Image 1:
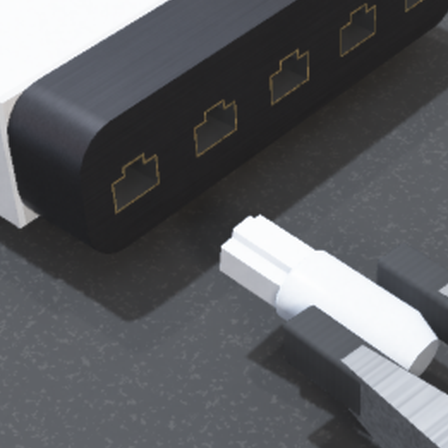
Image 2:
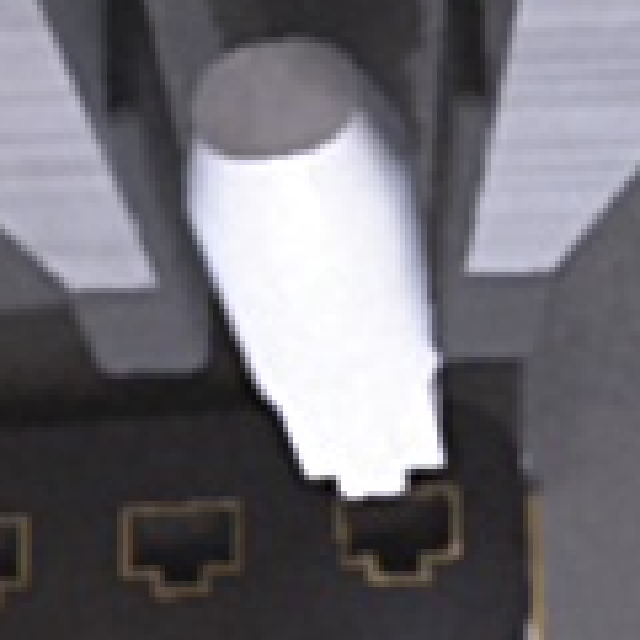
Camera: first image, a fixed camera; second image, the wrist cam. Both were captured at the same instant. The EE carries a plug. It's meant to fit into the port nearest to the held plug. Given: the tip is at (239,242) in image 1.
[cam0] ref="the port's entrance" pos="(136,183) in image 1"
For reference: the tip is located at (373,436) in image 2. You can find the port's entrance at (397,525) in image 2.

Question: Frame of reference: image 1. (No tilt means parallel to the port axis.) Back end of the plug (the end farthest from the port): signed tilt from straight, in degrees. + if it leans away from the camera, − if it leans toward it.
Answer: 8.0°
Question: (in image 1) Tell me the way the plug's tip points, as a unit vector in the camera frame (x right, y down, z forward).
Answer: [-0.76, -0.52, 0.39]
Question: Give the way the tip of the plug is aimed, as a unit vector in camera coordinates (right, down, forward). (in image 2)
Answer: [0.16, 0.30, 0.94]
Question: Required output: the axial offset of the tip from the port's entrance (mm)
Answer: 28.9 mm
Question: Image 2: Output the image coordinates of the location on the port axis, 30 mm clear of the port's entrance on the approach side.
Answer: (371,430)
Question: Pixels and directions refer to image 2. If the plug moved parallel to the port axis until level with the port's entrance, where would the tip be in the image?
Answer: (398,526)
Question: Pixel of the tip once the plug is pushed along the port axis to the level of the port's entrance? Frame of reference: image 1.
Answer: (135,183)
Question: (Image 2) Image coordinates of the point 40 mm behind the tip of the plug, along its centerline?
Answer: (286,141)
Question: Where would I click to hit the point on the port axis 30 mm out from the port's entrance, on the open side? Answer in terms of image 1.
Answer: (243,244)
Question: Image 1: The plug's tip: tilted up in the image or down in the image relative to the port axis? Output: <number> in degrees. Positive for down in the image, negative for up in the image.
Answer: -3.5
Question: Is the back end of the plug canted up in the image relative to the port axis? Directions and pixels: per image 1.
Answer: no
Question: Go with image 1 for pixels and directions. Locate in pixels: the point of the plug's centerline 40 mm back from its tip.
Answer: (405,351)
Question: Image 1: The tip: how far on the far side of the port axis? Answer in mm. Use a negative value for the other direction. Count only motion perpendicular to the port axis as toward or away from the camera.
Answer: -0.2
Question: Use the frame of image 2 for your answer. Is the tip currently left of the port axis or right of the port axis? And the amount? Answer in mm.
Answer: right, 0.1 mm
